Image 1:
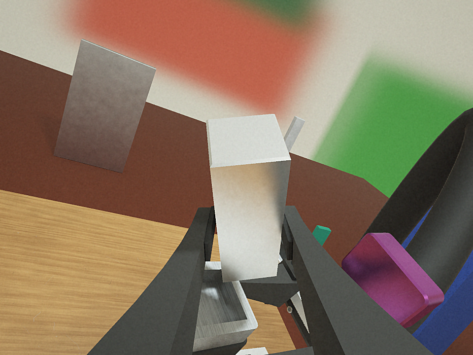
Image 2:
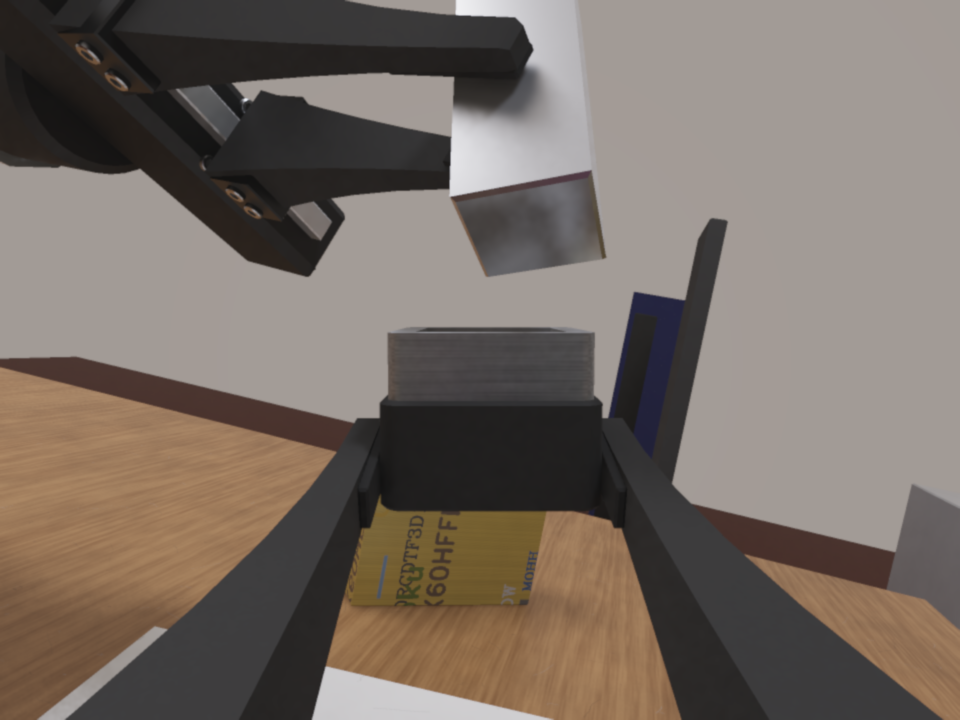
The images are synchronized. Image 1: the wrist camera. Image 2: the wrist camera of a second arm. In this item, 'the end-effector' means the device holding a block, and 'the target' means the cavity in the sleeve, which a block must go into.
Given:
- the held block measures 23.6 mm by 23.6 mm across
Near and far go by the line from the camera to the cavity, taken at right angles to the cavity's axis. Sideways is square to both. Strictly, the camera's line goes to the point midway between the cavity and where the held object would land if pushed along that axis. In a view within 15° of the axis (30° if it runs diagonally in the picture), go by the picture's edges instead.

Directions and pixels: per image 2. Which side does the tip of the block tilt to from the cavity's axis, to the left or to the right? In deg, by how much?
right, 1°
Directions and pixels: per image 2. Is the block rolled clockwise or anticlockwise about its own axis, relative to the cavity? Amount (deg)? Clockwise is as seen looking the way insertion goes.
clockwise, 15°
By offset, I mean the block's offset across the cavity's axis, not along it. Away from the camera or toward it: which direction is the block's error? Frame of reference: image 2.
Toward the camera.
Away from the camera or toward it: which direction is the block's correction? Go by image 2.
Away from the camera.
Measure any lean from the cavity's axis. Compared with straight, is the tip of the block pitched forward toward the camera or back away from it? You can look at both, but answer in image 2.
The tip is pitched forward toward the camera.
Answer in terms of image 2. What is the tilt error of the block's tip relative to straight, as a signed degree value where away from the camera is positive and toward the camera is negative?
-33°
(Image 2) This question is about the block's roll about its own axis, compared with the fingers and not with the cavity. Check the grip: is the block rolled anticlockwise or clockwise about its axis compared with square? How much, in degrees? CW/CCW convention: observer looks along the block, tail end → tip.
anticlockwise, 6°
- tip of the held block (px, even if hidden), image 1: (246, 256)
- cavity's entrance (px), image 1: (212, 294)
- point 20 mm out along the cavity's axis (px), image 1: (234, 267)
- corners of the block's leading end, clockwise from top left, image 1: (220, 239), (265, 234), (274, 275), (224, 281)
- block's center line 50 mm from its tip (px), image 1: (245, 180)
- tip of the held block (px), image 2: (533, 232)
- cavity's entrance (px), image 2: (489, 329)
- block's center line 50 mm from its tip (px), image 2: (525, 47)
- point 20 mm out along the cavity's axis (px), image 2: (489, 227)
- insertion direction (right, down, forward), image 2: [0.00, 1.00, 0.08]
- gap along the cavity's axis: 18 mm
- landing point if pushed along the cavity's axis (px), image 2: (532, 331)
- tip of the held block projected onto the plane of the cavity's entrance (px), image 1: (228, 279)
